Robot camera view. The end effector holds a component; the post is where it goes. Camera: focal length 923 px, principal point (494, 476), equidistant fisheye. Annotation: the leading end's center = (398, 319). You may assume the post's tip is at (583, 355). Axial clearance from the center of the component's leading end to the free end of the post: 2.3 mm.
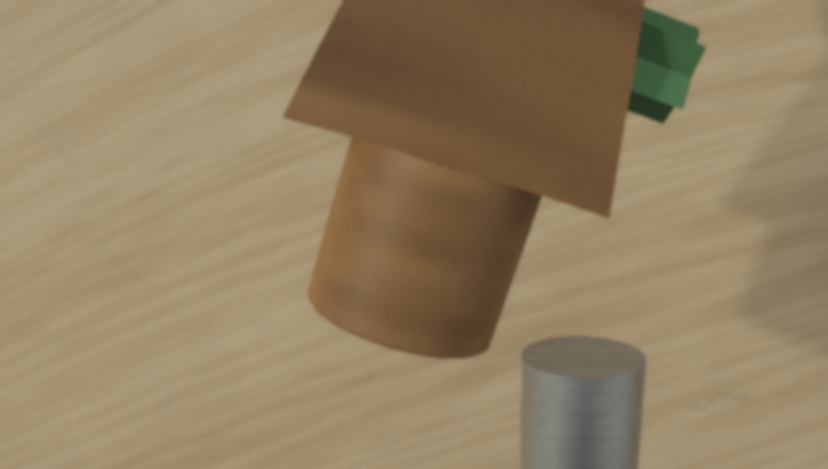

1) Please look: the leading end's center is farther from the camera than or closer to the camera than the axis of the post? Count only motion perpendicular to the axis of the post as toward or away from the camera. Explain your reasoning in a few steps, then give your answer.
Leading end at (398, 319), post at (583, 355)
Gap along the axis ≈ 2.3 mm
Pushed straight on, it lands at (399, 348)
Its miss has a component of 7.9 px farther from the camera
Scale that way ≈ 4.54 px/mm
Offset = 7.9 / 4.54 = 1.7 mm
Final answer: farther
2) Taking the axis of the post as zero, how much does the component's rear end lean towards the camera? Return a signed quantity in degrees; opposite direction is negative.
-1
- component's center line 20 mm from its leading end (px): (483, 57)
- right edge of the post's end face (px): (645, 356)
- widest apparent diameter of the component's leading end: 190 px
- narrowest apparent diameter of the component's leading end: 57 px
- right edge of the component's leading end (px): (489, 347)
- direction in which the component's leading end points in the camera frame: [-0.31, 0.85, 0.42]
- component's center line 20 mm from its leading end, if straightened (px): (390, 45)
